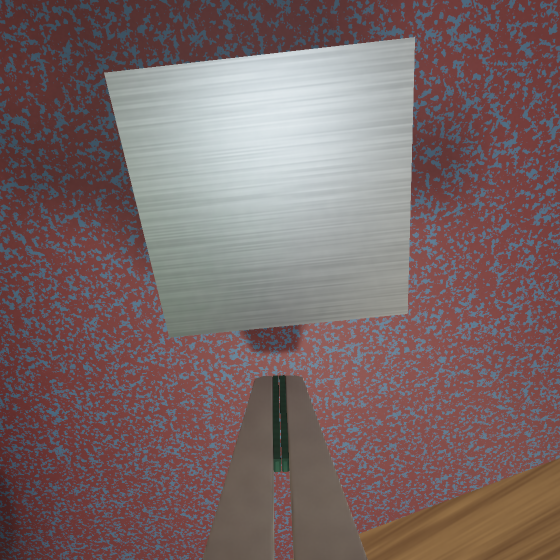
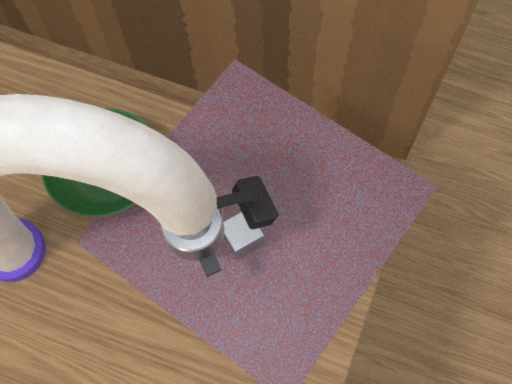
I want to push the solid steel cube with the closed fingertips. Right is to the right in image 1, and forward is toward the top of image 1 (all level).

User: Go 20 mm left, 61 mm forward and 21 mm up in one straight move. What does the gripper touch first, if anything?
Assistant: The solid steel cube
